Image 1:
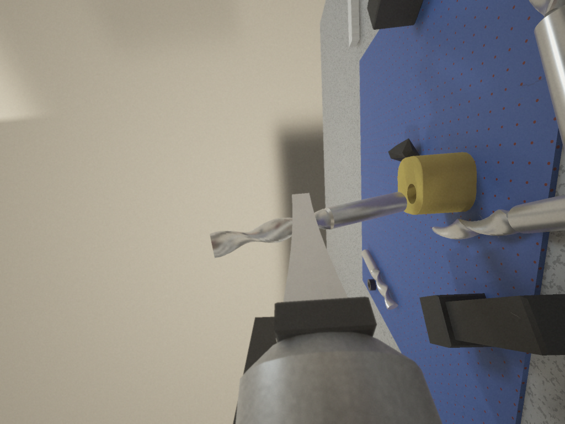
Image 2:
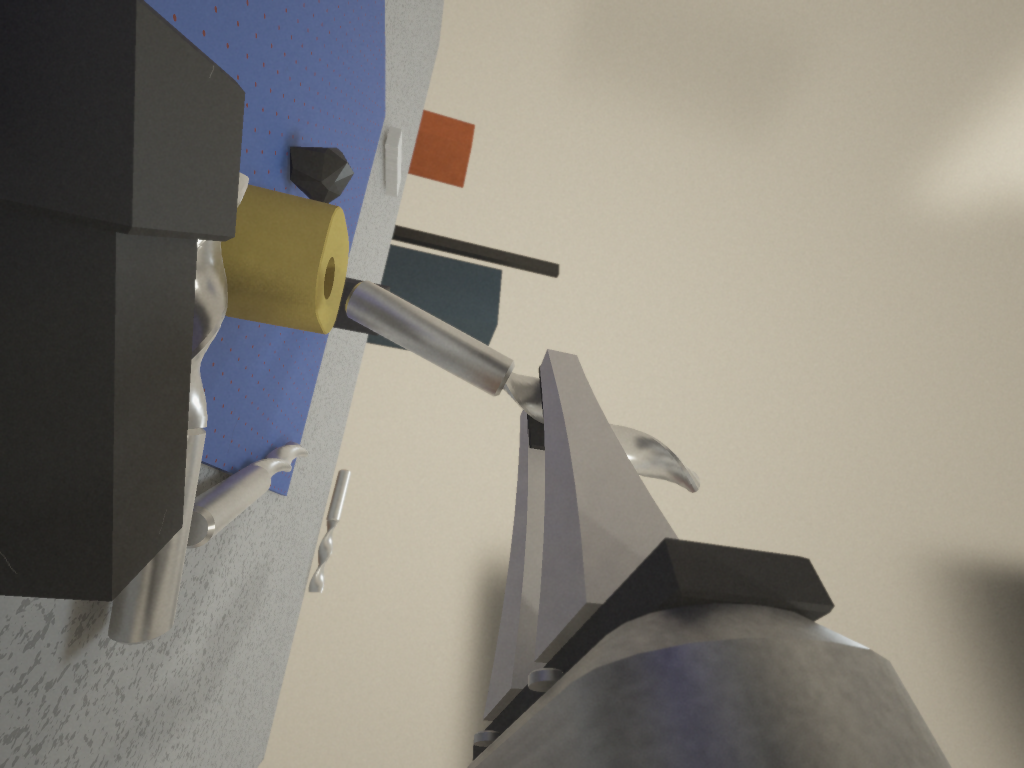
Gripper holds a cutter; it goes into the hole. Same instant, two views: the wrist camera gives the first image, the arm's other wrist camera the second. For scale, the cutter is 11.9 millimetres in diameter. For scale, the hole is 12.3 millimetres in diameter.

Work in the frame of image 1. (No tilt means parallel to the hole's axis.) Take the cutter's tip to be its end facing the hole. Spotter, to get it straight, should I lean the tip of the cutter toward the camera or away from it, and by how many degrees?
Toward the camera, 21°
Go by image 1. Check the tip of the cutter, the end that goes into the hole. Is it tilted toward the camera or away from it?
Away from it
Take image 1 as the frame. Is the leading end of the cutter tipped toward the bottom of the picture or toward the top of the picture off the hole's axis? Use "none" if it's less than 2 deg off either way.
up
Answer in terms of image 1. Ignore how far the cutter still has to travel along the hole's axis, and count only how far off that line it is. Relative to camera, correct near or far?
Far
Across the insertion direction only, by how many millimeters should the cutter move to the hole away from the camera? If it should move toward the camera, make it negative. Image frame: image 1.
+5.3 mm
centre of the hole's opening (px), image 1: (411, 193)
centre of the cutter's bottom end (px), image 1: (400, 201)
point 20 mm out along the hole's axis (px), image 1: (377, 196)
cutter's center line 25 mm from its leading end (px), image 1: (364, 209)
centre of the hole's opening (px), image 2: (329, 278)
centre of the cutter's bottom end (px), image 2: (355, 297)
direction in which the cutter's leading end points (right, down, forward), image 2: [-0.88, -0.48, -0.01]
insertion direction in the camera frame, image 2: [-0.96, -0.17, -0.21]
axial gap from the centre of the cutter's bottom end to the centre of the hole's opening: 8.7 mm
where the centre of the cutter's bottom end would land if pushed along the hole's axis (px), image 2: (323, 290)
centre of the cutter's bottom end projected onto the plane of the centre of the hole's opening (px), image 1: (416, 200)
